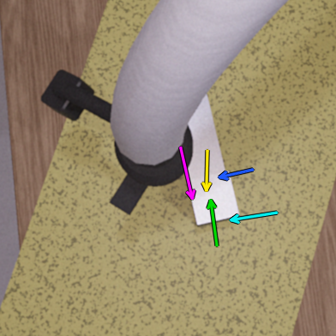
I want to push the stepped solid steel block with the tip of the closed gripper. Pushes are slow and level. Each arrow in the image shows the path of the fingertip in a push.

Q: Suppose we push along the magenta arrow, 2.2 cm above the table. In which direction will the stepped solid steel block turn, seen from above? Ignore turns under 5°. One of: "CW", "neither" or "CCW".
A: CCW
